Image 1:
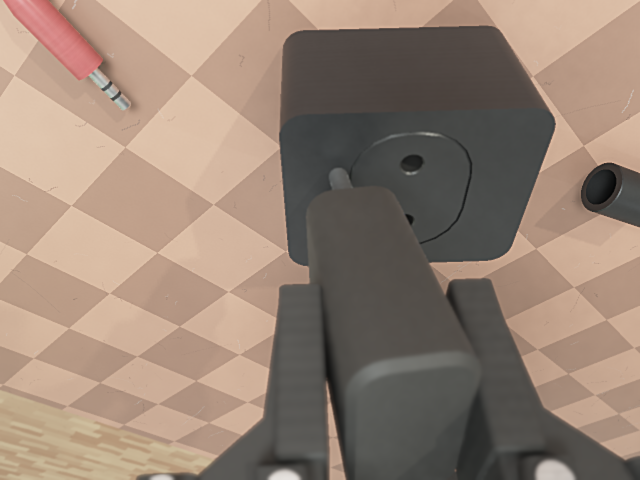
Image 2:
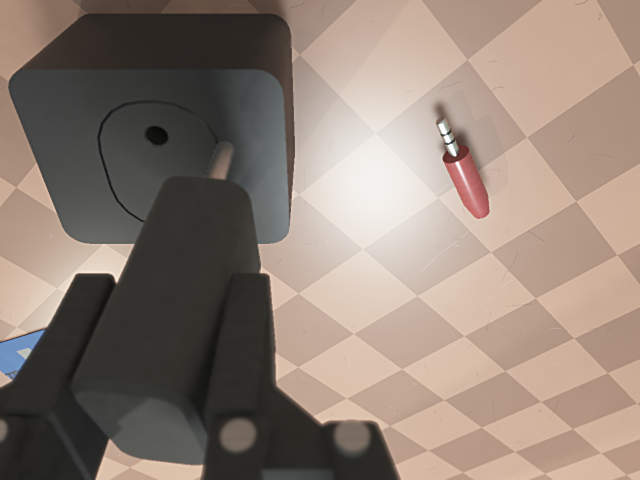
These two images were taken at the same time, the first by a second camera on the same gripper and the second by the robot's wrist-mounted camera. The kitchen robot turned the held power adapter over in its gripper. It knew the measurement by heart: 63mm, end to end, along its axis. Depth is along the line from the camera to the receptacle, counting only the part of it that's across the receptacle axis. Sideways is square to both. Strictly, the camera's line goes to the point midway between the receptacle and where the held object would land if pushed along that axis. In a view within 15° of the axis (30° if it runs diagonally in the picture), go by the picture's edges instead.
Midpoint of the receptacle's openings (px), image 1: x=407, y=195
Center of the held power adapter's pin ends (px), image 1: x=337, y=209
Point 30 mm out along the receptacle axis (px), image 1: x=428, y=289
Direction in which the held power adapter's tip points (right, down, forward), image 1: [-0.14, -0.58, 0.80]
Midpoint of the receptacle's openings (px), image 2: x=164, y=170
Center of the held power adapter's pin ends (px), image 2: x=232, y=177
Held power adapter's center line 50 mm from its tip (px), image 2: x=171, y=362
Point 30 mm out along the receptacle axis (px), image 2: x=130, y=247
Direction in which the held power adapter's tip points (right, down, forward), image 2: [0.11, -0.75, 0.65]
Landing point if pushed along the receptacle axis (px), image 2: x=234, y=169
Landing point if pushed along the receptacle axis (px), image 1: x=337, y=198
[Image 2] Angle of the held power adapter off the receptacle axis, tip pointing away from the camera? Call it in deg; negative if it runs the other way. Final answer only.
-12
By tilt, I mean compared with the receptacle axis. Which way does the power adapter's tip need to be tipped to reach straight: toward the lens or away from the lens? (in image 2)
Away from the lens, by 12°.
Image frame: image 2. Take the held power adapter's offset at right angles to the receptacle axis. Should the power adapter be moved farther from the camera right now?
Yes
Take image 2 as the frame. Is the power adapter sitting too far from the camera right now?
No
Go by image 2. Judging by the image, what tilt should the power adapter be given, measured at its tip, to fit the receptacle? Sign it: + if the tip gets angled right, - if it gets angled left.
-2°
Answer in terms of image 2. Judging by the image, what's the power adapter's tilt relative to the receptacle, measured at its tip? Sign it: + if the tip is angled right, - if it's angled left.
2°
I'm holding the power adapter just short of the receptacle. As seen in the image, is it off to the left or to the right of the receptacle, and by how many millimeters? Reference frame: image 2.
To the right, 16.0 mm
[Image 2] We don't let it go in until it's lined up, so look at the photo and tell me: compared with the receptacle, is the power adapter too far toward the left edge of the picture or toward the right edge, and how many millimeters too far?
Toward the right edge, 16.0 mm
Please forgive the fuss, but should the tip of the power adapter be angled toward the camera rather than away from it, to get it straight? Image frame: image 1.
Yes
